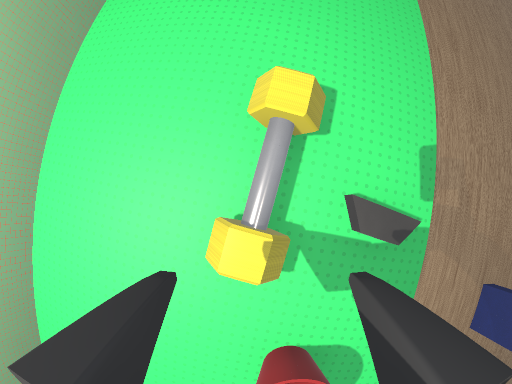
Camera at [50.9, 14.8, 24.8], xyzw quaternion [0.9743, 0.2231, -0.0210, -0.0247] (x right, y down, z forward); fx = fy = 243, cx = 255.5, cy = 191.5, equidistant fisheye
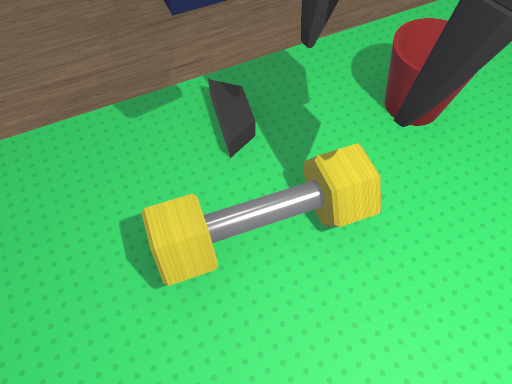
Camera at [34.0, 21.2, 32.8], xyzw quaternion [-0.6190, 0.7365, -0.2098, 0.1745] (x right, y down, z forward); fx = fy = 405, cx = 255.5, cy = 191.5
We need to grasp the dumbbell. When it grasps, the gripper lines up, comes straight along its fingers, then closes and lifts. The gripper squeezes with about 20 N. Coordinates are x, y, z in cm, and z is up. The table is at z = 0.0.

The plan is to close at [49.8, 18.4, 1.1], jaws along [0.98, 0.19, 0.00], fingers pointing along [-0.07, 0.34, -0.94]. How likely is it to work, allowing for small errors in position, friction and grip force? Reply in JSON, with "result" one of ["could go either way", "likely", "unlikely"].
{"result": "could go either way"}
